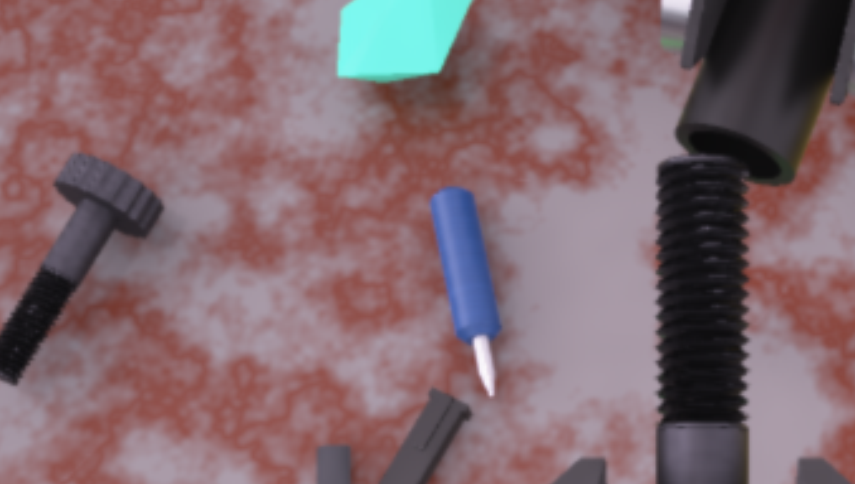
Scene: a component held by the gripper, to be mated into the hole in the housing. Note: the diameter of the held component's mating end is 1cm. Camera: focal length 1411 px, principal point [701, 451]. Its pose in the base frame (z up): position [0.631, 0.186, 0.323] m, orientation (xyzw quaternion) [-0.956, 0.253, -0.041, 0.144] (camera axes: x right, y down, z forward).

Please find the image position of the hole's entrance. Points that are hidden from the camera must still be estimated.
[734, 155]
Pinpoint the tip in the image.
[702, 166]
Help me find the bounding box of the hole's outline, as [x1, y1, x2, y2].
[688, 130, 781, 179]
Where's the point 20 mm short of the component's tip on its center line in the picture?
[702, 355]
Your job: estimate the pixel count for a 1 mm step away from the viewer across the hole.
3.3
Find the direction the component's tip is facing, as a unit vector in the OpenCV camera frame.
[0.00, -1.00, 0.08]
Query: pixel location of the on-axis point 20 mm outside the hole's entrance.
[665, 331]
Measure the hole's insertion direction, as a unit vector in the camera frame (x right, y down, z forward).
[0.35, -0.93, 0.14]
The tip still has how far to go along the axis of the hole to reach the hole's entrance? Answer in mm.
1.8 mm
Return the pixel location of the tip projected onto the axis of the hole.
[728, 170]
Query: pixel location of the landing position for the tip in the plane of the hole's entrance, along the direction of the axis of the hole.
[708, 150]
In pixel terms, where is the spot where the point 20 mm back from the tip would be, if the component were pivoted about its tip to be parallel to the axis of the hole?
[633, 340]
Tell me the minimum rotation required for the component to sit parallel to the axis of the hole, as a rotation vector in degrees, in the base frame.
[-1, 6, -20]
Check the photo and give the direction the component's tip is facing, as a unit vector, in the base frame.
[0.48, 0.85, 0.22]
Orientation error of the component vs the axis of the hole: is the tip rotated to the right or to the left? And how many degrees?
21° left
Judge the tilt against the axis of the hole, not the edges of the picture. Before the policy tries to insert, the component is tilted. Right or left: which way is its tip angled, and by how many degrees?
Left, 21 degrees
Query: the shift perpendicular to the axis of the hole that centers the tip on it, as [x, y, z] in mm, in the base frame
[1.7, -2.4, 1.3]
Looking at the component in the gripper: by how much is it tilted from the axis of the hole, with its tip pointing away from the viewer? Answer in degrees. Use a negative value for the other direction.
-2
